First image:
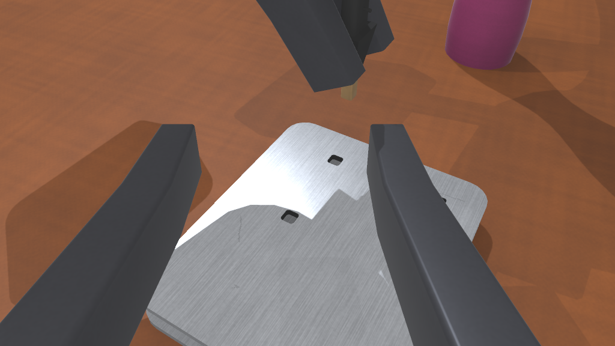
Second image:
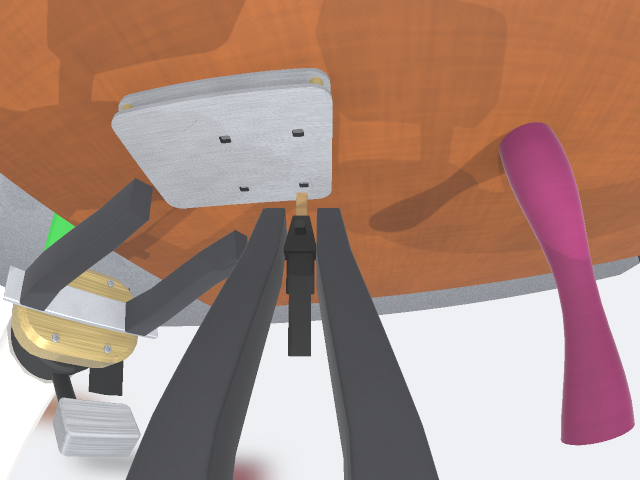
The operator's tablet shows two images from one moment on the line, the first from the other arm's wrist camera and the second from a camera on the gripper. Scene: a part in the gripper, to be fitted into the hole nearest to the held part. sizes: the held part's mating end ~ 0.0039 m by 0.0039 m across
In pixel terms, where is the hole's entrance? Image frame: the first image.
(335, 160)
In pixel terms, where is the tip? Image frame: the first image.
(348, 96)
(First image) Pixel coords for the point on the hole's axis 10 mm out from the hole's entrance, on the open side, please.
(336, 138)
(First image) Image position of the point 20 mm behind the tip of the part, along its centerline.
(352, 38)
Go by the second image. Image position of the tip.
(301, 195)
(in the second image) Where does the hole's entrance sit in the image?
(298, 133)
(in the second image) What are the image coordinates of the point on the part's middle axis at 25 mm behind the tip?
(300, 260)
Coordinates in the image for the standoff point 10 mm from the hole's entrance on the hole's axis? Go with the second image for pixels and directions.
(298, 152)
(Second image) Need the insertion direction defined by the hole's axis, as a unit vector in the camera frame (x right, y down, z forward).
[-0.05, -0.91, 0.41]
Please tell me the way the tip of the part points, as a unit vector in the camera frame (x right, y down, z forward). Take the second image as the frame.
[-0.01, -0.92, 0.40]
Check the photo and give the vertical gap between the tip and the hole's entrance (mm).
27.9
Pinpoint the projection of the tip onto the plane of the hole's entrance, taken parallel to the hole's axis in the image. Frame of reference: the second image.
(300, 137)
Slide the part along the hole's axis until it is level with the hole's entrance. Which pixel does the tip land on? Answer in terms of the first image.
(343, 161)
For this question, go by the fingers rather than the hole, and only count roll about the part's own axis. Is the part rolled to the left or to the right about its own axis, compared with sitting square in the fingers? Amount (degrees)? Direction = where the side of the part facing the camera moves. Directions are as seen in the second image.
0°
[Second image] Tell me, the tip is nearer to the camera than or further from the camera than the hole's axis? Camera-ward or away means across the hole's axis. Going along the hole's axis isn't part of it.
further
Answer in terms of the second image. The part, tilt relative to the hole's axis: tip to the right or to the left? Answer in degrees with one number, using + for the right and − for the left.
2
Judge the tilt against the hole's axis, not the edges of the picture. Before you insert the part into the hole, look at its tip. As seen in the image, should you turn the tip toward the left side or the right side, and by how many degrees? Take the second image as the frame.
The left side, 2 degrees
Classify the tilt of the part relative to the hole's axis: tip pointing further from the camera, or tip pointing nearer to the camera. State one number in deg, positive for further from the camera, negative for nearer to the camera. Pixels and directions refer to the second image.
-1
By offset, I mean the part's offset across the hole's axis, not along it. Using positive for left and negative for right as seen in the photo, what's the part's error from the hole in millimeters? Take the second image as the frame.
-1.0 mm
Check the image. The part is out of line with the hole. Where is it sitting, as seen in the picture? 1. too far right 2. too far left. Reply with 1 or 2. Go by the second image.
1
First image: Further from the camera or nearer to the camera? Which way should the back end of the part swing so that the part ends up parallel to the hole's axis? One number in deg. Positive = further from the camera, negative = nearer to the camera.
3
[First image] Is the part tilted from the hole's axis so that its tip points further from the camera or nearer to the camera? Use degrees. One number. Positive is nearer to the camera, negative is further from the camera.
-3
